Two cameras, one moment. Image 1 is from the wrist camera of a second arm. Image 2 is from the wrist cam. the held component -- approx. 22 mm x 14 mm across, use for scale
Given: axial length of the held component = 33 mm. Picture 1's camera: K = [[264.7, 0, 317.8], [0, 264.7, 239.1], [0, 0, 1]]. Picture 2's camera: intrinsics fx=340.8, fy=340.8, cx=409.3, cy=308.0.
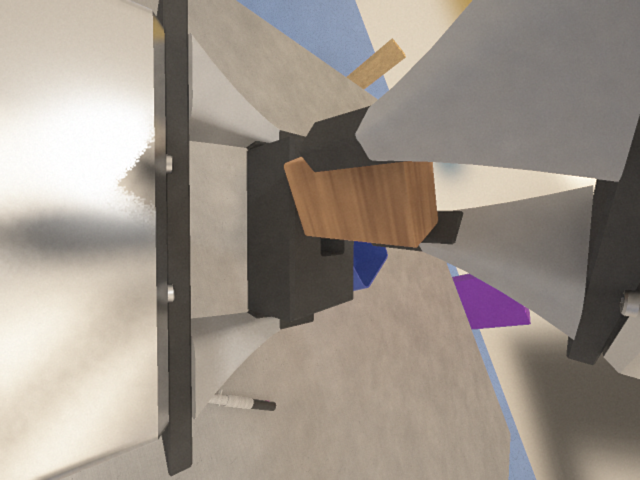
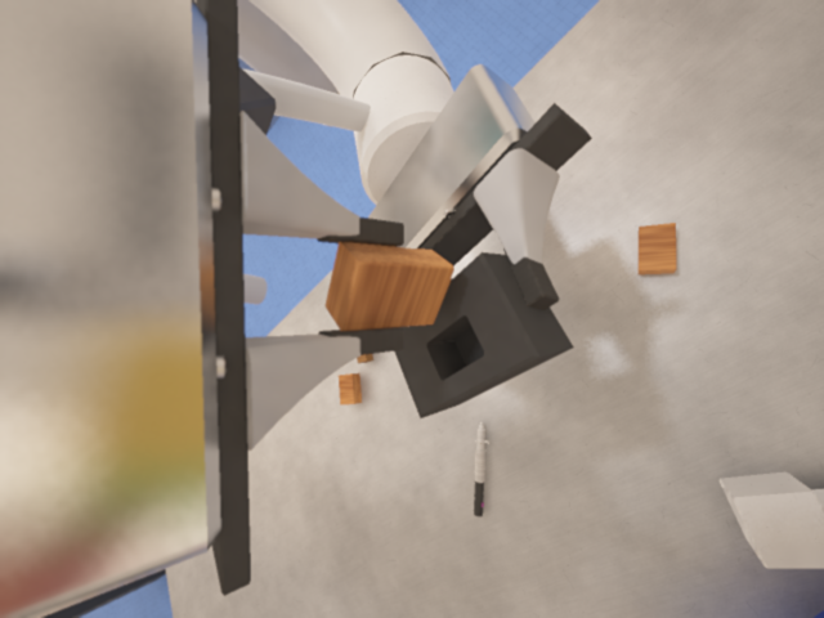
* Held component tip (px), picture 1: (311, 193)
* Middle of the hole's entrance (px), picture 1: (333, 224)
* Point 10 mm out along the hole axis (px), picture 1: (356, 224)
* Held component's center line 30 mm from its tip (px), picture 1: (406, 189)
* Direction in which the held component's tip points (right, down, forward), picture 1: [-0.73, -0.09, 0.68]
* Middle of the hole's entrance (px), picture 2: (453, 349)
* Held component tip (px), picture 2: (431, 287)
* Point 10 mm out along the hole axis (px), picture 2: (432, 352)
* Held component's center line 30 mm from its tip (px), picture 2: (351, 286)
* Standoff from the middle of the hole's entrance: 6.7 mm
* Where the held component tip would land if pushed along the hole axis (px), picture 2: (444, 287)
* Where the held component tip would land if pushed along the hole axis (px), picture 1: (295, 195)

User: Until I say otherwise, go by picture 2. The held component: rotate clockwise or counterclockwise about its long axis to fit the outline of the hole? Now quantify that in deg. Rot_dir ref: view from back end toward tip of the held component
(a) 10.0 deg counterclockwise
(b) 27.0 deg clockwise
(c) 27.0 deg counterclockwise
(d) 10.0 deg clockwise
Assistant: b

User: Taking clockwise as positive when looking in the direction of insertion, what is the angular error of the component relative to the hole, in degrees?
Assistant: -27.0°

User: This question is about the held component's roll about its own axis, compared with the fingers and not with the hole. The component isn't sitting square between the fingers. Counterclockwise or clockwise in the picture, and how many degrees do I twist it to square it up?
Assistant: Counterclockwise, 30.1°

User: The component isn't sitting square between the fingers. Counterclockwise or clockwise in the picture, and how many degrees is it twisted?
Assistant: Clockwise, 30.1°

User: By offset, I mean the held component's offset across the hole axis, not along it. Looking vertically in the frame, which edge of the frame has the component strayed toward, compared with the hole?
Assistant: The top edge

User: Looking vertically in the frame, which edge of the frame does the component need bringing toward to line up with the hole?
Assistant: The bottom edge

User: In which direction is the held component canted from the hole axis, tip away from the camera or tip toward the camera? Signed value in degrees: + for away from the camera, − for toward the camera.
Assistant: -5.2

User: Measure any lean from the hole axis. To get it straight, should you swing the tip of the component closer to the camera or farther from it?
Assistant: farther

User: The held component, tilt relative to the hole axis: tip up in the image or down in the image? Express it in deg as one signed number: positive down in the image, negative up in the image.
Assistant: 1.2

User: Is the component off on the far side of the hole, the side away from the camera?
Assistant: Yes

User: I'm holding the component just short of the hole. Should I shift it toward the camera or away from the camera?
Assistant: I should shift it toward the camera.

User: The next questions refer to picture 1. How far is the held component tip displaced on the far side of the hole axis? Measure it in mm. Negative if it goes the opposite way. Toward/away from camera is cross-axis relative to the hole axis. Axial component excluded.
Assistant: -19.1

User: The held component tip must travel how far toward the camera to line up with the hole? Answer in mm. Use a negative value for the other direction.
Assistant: -19.1
